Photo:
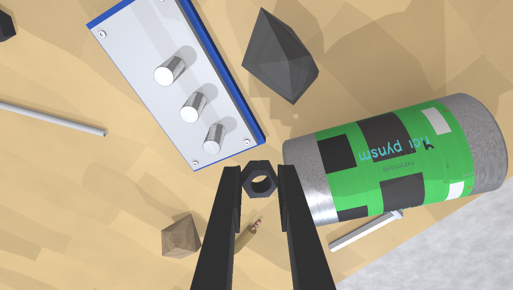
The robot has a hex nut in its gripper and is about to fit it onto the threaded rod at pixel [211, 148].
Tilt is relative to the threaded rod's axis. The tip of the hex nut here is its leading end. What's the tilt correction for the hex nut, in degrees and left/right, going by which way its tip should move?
14° right
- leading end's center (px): [257, 173]
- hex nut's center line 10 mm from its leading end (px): [261, 184]
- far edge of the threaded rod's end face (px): [210, 155]
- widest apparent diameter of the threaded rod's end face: 18 px
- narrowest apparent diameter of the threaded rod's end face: 15 px
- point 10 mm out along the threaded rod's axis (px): [208, 156]
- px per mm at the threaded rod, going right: 1.6
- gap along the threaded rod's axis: 17.7 mm
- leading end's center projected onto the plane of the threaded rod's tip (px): [258, 157]
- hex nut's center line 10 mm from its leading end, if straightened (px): [256, 184]
